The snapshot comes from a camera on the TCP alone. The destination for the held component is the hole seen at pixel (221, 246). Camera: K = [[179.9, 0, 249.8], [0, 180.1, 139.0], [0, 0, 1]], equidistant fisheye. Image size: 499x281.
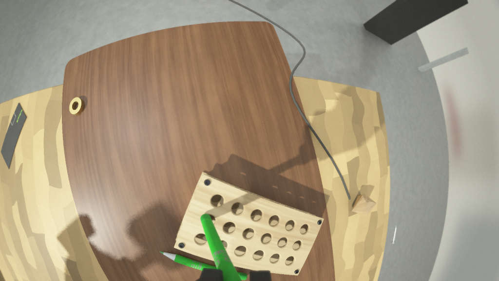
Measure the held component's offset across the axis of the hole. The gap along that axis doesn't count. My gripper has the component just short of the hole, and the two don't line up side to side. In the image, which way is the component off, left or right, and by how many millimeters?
Left, 7.4 mm

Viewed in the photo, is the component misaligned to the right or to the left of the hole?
Left

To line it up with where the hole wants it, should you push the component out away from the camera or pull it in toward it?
Push out

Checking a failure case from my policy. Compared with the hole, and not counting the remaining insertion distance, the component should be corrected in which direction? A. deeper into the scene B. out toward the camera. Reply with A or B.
A

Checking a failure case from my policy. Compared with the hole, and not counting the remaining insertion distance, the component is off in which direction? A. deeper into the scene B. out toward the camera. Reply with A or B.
B

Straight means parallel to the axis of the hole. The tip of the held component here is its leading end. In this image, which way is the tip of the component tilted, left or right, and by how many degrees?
Left, 4 degrees

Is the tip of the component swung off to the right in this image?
No.

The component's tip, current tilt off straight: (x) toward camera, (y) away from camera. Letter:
x

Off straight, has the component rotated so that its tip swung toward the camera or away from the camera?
Toward the camera
